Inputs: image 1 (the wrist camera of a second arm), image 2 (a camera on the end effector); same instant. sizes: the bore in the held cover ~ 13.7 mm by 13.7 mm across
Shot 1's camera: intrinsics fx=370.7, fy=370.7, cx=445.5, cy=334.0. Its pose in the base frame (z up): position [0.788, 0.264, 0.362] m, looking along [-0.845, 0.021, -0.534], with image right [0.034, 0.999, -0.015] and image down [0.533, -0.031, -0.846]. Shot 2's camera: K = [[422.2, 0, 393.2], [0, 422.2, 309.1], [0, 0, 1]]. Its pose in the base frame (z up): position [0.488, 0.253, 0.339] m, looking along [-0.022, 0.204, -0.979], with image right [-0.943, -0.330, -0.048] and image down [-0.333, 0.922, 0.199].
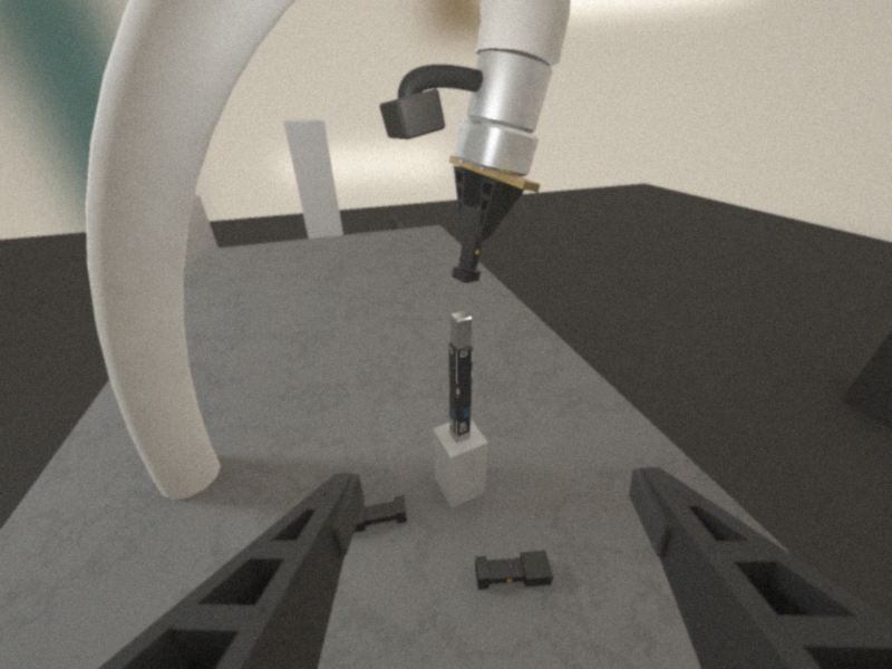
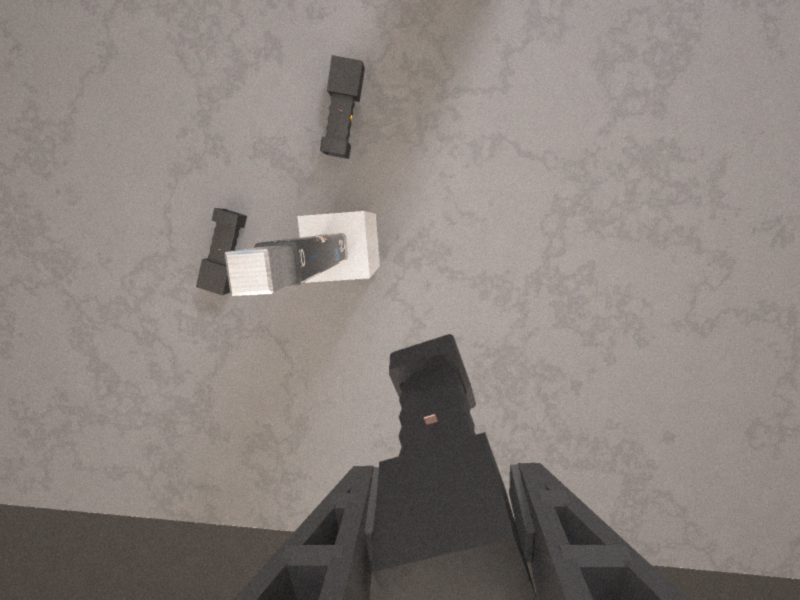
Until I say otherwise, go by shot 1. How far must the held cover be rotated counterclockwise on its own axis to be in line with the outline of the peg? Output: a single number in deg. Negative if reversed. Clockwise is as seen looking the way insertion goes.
-16

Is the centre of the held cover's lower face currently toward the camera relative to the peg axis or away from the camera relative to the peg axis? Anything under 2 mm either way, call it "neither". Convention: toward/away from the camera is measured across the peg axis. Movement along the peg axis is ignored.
away

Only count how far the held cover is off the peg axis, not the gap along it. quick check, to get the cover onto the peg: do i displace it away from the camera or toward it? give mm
toward the camera, 61 mm

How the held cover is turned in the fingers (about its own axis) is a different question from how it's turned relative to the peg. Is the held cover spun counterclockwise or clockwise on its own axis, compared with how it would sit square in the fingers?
counterclockwise

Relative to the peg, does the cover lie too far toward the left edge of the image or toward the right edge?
It lies too far toward the right edge.

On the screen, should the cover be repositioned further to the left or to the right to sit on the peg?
It should be repositioned further to the left.

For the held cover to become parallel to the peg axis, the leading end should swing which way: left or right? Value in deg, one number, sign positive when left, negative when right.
-10

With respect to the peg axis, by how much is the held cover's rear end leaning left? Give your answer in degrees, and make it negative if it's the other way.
-10

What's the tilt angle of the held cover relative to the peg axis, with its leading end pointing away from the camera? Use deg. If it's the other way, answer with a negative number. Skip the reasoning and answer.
-6

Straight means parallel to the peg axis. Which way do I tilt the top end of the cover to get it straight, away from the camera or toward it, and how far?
Toward the camera, 6 degrees
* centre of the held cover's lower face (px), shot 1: (465, 278)
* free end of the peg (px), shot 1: (460, 315)
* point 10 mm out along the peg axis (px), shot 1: (460, 304)
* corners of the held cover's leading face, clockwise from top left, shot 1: (450, 276), (465, 274), (479, 281), (465, 283)
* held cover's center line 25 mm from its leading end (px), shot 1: (470, 252)
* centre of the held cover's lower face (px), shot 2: (430, 370)
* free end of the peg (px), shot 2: (247, 273)
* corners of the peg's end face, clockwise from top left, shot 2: (225, 254), (264, 251), (269, 291), (231, 293)
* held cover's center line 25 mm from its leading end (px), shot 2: (437, 424)
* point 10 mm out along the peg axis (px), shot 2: (233, 277)
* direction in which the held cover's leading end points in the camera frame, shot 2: [0.02, -0.39, 0.92]
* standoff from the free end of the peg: 5 mm
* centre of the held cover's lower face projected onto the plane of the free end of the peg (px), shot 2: (430, 365)
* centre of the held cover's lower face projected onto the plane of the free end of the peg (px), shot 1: (465, 283)

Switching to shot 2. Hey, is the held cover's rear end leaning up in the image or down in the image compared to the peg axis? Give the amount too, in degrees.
11° down

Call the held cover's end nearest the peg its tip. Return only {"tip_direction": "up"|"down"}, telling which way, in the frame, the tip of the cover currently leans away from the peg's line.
{"tip_direction": "up"}

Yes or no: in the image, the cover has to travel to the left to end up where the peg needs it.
Yes

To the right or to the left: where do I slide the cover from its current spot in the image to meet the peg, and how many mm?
To the left, 54 mm
